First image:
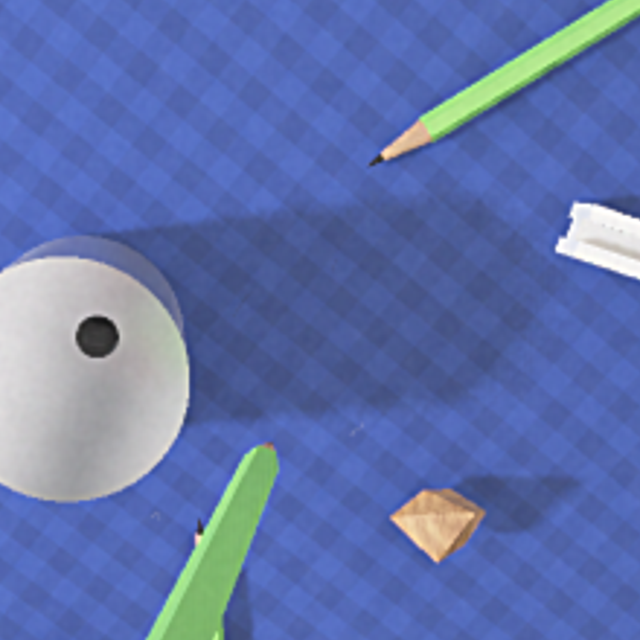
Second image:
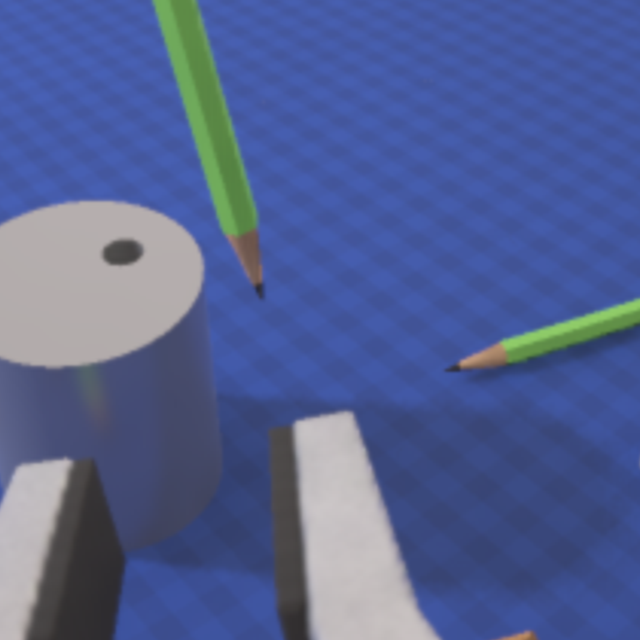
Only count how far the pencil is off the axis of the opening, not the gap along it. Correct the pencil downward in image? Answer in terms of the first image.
No
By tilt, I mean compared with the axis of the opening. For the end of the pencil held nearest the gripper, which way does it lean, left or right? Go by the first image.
left
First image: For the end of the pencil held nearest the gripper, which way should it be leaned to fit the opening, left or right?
right
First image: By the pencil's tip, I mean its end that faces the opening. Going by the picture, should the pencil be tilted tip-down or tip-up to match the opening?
tip-up
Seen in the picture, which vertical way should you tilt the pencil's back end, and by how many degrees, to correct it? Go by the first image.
Down, 2°
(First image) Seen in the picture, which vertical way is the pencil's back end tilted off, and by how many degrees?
Up, 2°
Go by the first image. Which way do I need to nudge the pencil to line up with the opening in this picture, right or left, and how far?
Left, 37.9 mm
